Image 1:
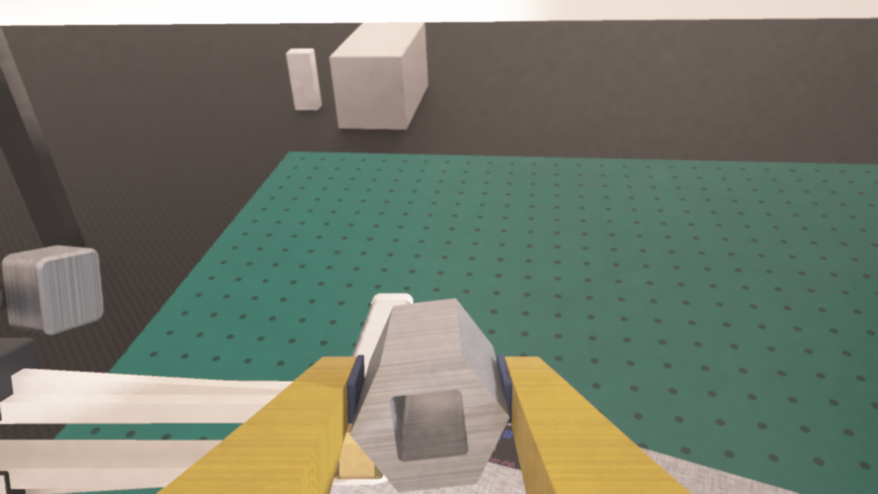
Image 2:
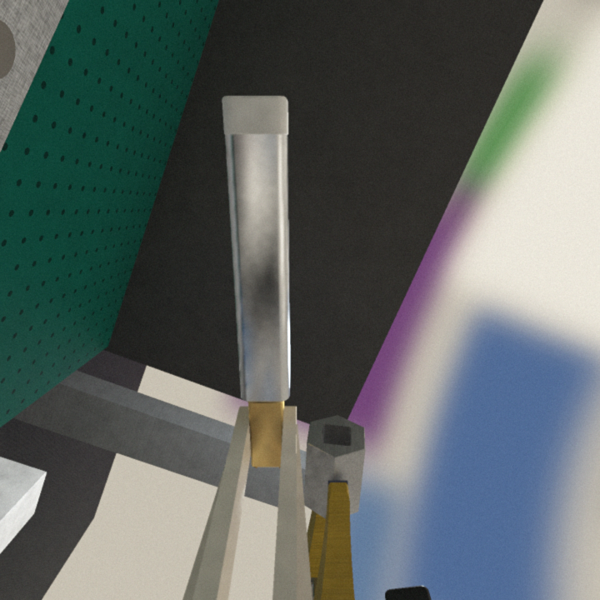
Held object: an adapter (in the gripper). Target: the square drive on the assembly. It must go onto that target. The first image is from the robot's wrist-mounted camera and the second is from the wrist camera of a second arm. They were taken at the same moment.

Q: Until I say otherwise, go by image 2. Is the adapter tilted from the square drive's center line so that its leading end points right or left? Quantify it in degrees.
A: 2° right

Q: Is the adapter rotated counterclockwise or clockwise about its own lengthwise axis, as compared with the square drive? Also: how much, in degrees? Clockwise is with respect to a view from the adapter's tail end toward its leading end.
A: 7° counterclockwise

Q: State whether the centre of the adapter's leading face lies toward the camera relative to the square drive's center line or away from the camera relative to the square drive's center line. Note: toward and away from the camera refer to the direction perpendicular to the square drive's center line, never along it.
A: away

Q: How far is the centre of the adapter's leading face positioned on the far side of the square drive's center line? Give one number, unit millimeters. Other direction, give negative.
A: 19.0
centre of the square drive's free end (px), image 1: (356, 460)
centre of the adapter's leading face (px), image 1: (431, 352)
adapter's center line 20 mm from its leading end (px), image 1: (430, 388)
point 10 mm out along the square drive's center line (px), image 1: (351, 481)
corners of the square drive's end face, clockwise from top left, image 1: (335, 440), (377, 440), (378, 479), (336, 479)
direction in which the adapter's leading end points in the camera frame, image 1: [0.00, -0.21, 0.98]
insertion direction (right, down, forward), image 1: [0.00, -0.18, 0.98]
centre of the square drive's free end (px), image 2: (268, 458)
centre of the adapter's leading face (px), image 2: (336, 434)
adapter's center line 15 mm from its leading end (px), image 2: (334, 461)
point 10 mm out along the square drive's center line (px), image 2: (269, 478)
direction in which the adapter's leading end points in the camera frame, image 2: [0.03, -0.93, -0.37]
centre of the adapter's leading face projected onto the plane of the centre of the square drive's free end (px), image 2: (336, 428)
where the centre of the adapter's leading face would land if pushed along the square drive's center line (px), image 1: (431, 348)

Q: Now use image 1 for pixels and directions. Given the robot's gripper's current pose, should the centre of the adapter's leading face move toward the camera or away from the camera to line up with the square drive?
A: away

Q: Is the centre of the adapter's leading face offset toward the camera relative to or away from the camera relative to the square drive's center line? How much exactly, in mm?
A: 31.7 mm toward

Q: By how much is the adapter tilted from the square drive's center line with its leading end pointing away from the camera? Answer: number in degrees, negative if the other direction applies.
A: -2

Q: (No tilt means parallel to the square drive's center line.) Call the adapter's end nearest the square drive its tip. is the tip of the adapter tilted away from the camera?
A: no
